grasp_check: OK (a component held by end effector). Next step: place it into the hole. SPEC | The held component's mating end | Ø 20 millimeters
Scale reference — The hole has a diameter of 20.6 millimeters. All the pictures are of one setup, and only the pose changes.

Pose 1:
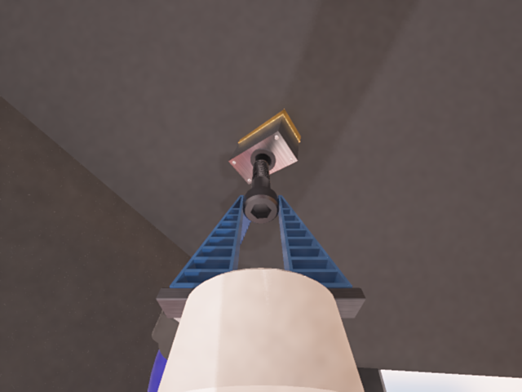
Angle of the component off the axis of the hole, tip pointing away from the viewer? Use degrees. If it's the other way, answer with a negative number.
11
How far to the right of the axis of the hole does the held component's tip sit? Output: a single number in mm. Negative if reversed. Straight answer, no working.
0.1

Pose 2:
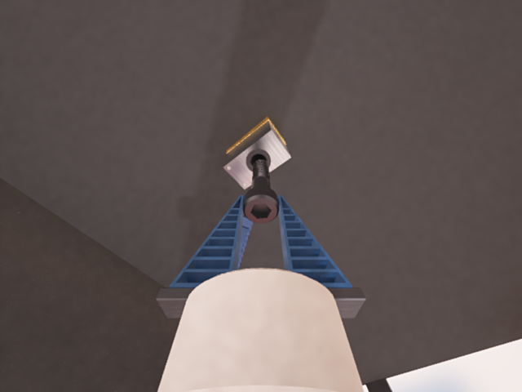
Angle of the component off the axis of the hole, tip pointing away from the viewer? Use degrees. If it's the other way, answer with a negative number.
0
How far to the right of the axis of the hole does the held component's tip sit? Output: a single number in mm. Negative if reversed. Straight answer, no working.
2.7
